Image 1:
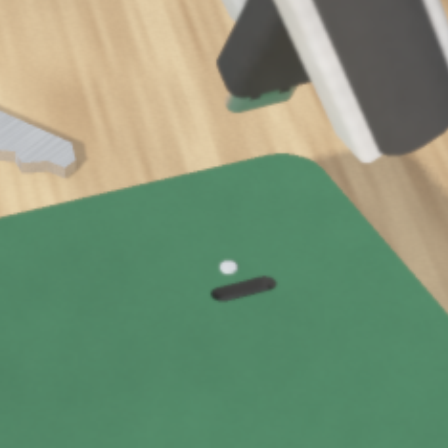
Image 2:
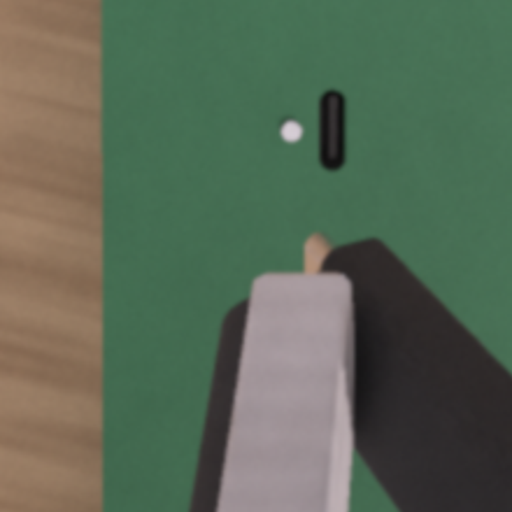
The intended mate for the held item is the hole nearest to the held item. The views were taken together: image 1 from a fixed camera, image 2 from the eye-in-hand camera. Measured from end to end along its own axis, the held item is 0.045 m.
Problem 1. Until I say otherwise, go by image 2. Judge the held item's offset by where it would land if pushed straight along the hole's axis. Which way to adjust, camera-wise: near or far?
Near.
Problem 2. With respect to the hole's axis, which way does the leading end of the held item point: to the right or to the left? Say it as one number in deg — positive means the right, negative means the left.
-28
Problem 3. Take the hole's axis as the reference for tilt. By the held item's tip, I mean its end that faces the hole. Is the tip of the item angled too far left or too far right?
Too far left
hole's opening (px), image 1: (243, 288)
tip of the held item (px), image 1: (258, 98)
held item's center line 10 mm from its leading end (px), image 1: (282, 53)
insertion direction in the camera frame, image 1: [-0.05, 0.75, 0.66]
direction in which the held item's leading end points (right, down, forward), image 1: [-0.23, 0.36, 0.90]
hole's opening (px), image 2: (332, 130)
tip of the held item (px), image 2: (317, 279)
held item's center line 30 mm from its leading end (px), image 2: (495, 494)
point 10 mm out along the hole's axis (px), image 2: (322, 171)
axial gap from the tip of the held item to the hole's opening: 28.5 mm
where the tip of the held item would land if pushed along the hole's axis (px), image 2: (347, 141)
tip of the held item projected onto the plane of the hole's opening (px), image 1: (241, 298)
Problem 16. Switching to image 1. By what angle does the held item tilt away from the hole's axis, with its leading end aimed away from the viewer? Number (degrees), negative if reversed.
26
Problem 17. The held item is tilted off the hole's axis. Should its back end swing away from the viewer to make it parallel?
yes
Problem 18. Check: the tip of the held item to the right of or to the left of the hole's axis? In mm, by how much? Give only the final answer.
left, 0.2 mm
